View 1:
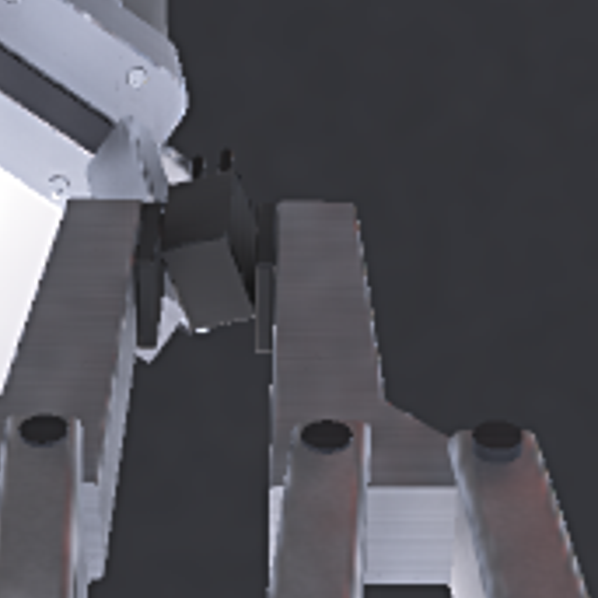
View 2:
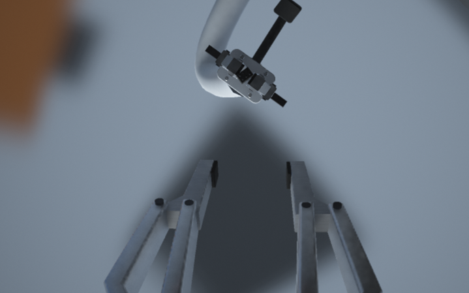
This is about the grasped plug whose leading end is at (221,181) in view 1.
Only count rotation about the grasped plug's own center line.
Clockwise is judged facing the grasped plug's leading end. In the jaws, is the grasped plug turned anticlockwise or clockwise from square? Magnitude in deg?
17.4 degrees clockwise

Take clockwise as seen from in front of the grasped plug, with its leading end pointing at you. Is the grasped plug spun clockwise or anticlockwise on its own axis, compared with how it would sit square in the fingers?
Clockwise

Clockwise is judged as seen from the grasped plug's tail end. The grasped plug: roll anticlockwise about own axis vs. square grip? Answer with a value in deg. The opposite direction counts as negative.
17.4
